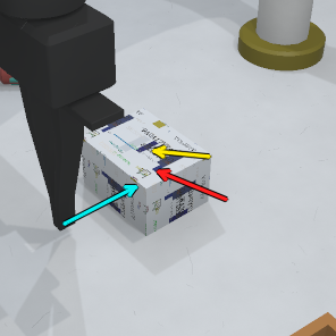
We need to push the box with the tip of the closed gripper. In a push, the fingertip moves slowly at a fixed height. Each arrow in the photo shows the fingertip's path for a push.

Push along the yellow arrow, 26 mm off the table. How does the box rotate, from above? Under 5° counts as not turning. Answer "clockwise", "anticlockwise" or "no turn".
anticlockwise
